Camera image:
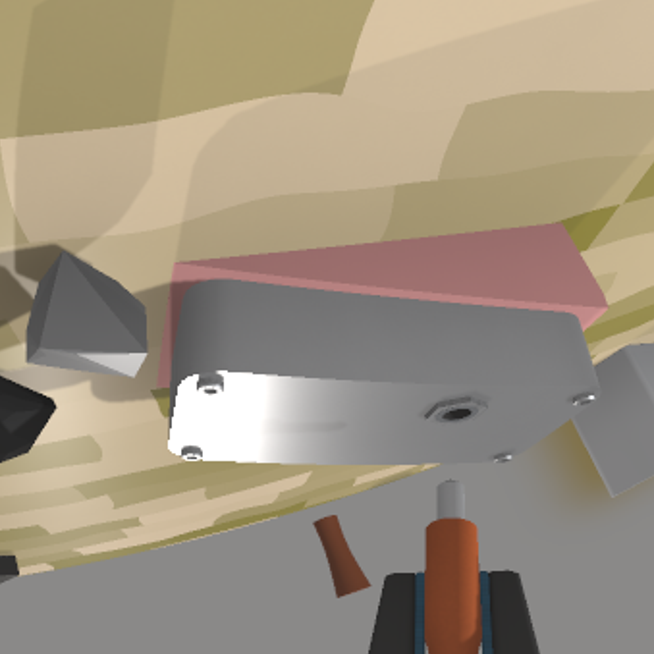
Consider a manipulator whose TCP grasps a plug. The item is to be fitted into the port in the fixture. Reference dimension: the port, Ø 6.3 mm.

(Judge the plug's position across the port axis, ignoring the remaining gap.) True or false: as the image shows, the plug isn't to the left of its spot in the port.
False

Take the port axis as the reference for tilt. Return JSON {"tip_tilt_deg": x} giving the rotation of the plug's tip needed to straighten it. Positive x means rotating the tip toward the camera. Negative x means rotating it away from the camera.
{"tip_tilt_deg": 20}

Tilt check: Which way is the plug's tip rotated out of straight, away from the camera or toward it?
The tip is rotated 20° away from the camera.

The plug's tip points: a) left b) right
b

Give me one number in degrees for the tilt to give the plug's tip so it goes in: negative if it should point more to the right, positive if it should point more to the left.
+7°

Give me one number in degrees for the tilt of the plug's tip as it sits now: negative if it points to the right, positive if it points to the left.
-7°
